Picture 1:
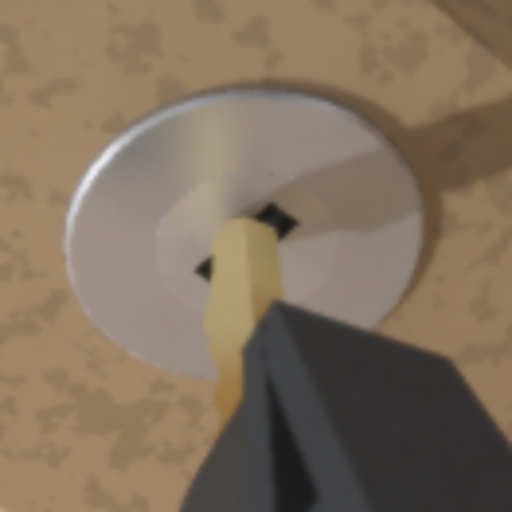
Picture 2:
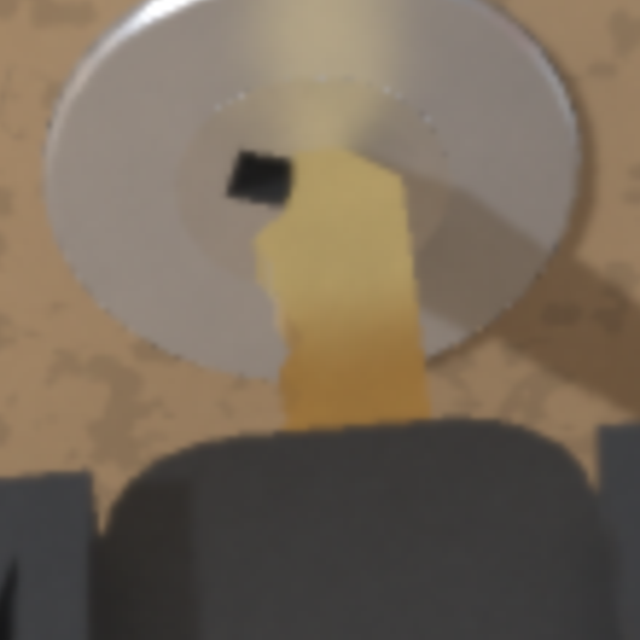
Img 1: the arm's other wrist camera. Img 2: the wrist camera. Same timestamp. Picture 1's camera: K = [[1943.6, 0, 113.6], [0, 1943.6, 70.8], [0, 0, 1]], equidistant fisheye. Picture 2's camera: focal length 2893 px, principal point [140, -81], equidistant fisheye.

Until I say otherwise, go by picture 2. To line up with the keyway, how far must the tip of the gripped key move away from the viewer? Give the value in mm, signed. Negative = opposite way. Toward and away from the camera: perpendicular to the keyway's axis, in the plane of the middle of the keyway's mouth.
1.2
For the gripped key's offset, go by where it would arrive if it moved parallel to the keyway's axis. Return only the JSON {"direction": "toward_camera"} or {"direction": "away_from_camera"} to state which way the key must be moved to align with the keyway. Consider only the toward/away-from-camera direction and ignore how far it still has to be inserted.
{"direction": "away_from_camera"}
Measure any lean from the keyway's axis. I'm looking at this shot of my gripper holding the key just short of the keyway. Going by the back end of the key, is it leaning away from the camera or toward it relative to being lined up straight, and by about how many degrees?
Toward the camera, 3°
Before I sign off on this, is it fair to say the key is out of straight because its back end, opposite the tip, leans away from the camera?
No
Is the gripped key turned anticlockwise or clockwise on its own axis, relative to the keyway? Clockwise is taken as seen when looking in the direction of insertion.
anticlockwise
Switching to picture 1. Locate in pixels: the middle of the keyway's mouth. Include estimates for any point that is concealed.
[246, 246]
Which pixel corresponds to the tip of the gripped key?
[234, 239]
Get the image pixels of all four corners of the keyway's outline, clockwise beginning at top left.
[192, 270], [271, 201], [300, 222], [222, 291]
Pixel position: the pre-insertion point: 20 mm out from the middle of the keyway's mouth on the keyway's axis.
[273, 424]
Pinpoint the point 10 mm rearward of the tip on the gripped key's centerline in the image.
[241, 321]
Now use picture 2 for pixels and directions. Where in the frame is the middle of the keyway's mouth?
[313, 187]
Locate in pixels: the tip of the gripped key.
[319, 170]
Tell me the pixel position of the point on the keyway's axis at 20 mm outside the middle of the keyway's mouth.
[331, 460]
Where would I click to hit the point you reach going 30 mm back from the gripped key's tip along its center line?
[354, 580]
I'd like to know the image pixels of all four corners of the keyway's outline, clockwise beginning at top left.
[239, 149], [402, 178], [385, 225], [224, 196]
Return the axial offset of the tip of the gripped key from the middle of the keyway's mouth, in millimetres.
0.2 mm
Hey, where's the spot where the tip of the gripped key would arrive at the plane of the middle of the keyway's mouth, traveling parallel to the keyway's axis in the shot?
[319, 168]
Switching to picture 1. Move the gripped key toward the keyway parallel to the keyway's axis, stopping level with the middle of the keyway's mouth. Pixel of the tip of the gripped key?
[234, 238]
